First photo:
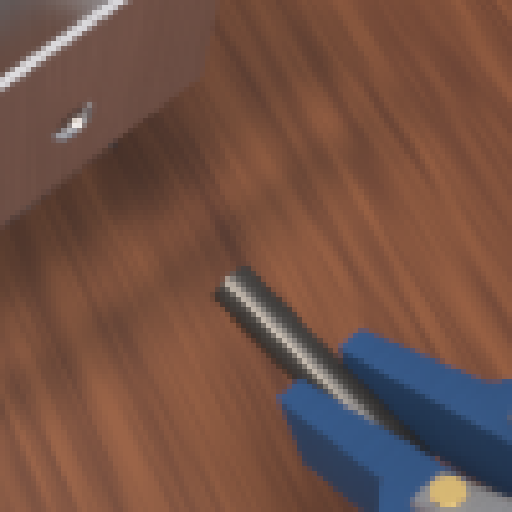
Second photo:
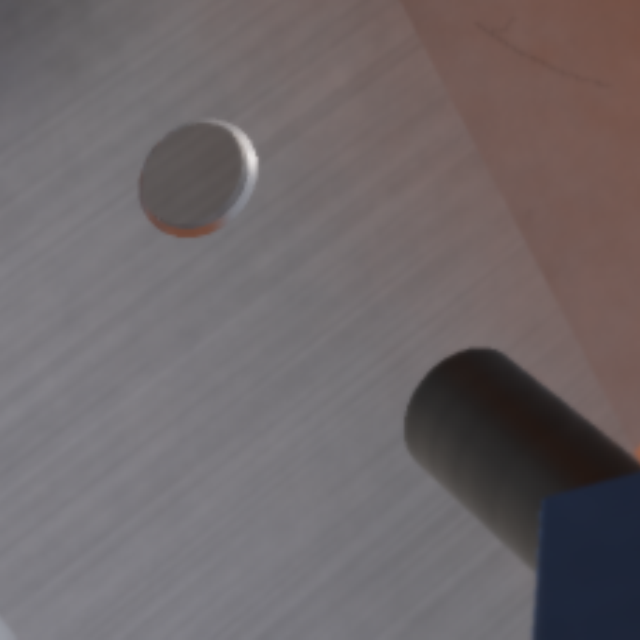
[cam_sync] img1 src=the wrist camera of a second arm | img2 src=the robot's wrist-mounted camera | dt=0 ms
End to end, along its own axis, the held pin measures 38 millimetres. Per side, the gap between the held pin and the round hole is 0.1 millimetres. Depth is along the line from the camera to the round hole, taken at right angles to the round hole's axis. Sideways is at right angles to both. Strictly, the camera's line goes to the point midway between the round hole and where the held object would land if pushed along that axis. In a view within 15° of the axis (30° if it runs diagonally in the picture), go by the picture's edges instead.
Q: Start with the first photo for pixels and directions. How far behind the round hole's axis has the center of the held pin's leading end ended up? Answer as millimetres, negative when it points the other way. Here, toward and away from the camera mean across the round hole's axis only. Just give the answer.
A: 0.0
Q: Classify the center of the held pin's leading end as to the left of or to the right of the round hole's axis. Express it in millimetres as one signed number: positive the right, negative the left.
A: 0.0
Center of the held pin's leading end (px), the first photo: (229, 281)
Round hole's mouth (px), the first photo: (74, 122)
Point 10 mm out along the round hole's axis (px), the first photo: (114, 163)
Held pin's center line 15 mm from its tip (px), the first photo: (299, 353)
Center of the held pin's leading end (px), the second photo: (464, 411)
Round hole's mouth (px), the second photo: (198, 178)
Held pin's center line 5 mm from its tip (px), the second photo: (511, 452)
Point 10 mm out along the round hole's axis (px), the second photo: (259, 231)
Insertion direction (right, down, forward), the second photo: [-0.55, -0.26, 0.79]
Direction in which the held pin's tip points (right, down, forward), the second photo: [-0.55, -0.26, 0.79]
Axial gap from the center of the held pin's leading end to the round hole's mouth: 37.0 mm
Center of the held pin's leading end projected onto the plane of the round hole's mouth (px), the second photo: (198, 178)
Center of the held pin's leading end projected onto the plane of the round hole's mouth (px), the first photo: (74, 122)
